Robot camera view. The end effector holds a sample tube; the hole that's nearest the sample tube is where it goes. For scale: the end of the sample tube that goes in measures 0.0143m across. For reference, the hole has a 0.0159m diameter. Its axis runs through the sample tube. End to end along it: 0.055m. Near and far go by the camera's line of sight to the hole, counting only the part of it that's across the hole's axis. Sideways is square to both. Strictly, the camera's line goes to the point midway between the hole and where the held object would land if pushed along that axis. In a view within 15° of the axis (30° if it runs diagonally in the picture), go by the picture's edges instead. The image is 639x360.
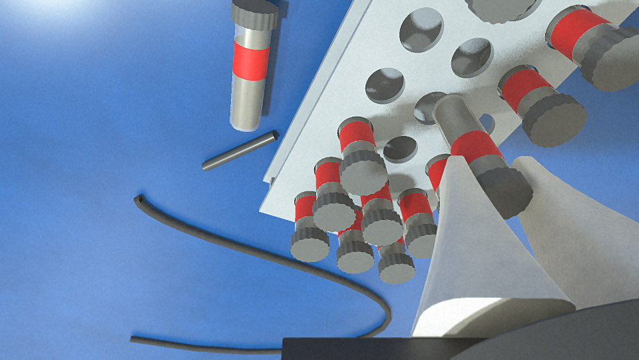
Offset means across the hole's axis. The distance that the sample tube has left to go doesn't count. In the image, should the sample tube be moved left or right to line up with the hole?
Left
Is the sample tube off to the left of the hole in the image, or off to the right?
It's off to the right.
